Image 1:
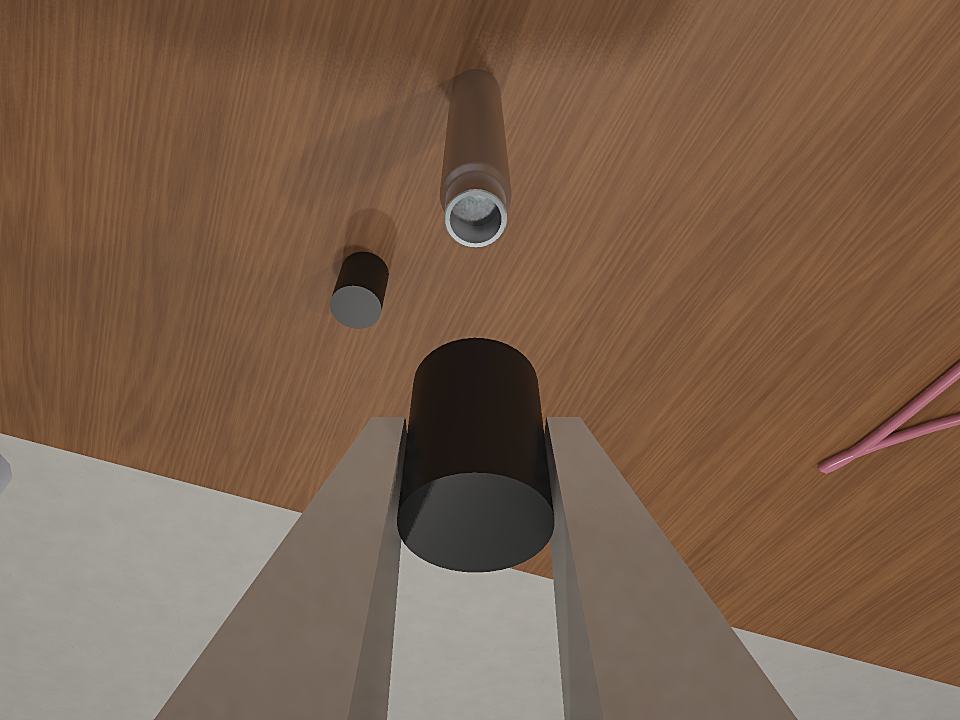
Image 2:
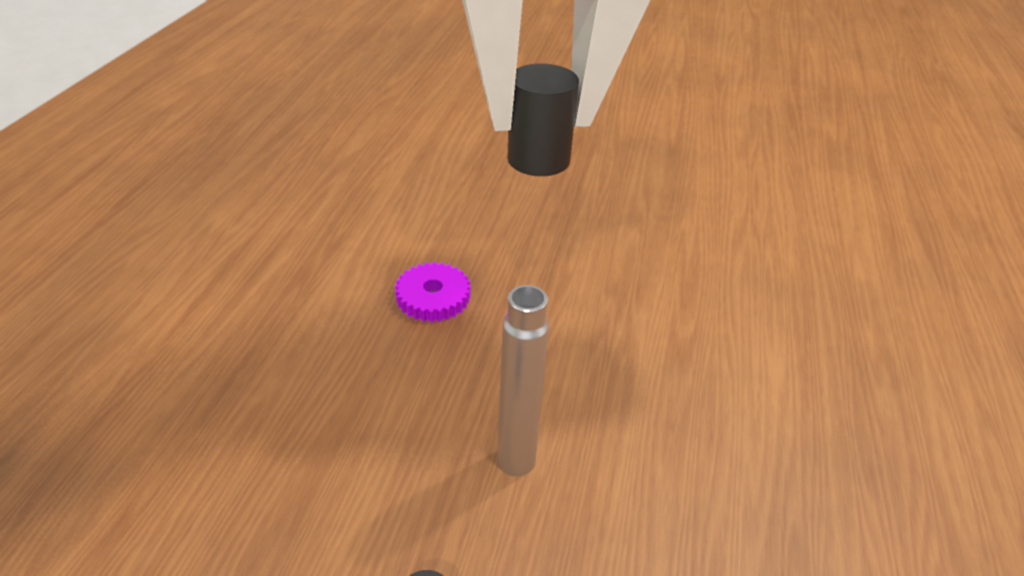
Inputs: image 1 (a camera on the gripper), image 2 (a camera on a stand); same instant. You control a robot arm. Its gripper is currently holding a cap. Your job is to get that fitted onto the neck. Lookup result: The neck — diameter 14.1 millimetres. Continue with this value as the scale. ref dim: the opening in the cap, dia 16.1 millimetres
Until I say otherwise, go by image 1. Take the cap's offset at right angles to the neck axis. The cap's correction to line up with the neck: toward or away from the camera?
Toward
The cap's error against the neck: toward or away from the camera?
Away
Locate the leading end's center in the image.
(475, 387)
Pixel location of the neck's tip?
(475, 219)
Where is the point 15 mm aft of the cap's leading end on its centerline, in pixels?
(475, 458)
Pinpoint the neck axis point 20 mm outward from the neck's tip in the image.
(475, 264)
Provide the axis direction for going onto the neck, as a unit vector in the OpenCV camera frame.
[0.00, -0.62, 0.79]
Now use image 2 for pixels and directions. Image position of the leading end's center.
(538, 159)
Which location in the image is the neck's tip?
(528, 297)
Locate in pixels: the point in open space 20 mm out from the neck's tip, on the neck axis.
(531, 253)
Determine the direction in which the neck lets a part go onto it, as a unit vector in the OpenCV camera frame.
[-0.04, 0.75, 0.66]
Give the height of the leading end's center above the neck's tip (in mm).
56.9
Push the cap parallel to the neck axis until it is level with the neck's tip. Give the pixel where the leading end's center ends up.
(528, 299)
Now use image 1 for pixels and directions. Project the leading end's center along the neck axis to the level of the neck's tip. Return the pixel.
(475, 223)
